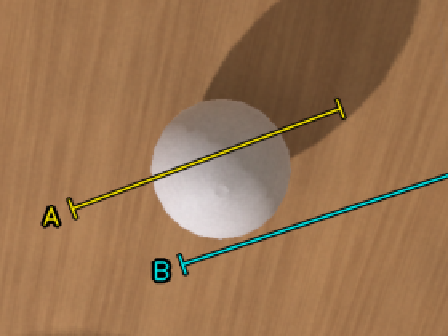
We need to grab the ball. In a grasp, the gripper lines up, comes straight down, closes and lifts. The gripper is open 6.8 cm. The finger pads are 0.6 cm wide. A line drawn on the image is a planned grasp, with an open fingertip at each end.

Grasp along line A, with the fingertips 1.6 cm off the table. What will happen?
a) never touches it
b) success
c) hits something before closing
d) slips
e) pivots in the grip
b
